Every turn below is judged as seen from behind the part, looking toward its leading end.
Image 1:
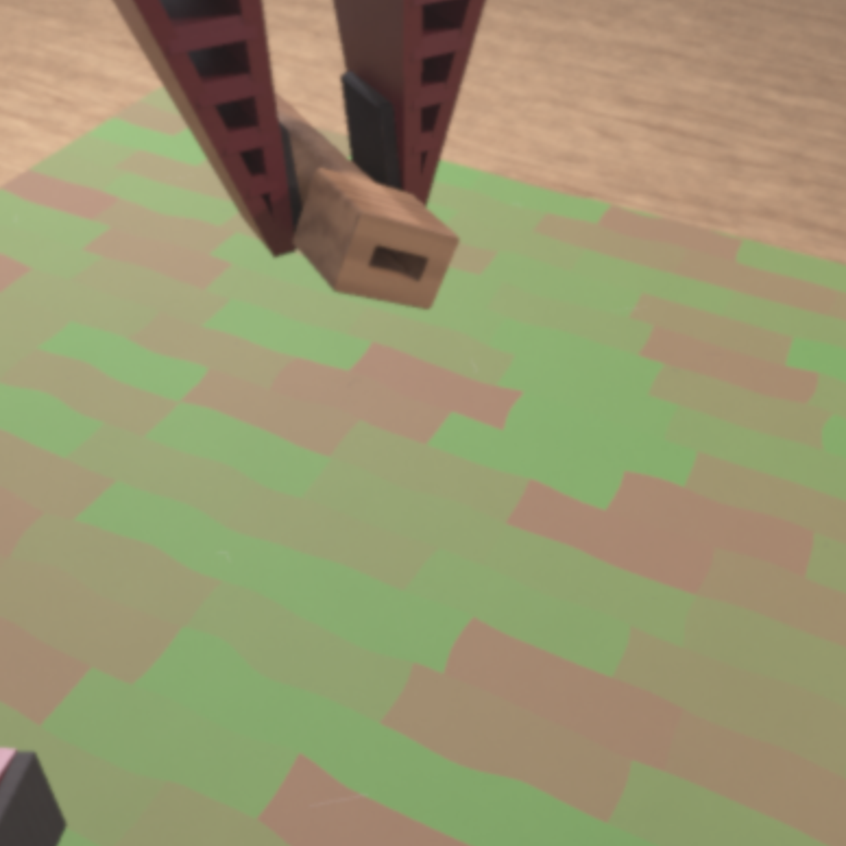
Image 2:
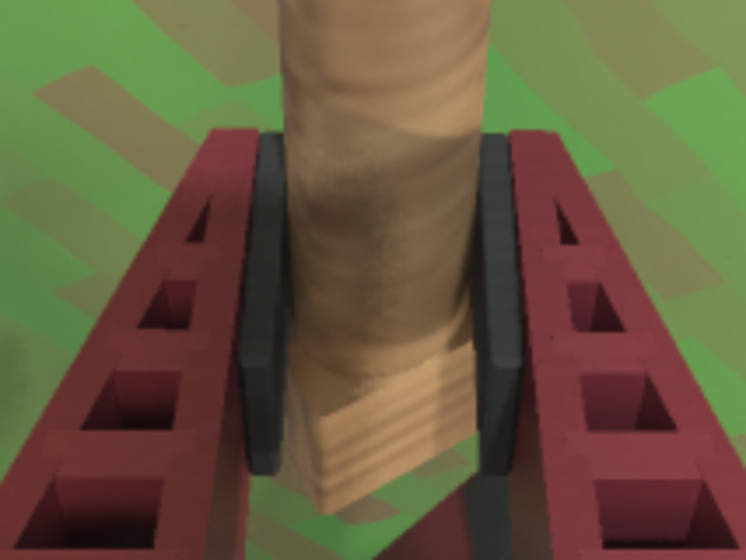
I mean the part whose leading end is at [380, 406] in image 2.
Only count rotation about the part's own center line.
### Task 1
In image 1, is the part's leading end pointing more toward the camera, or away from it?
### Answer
toward
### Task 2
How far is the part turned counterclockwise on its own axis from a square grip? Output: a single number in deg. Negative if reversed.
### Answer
+29
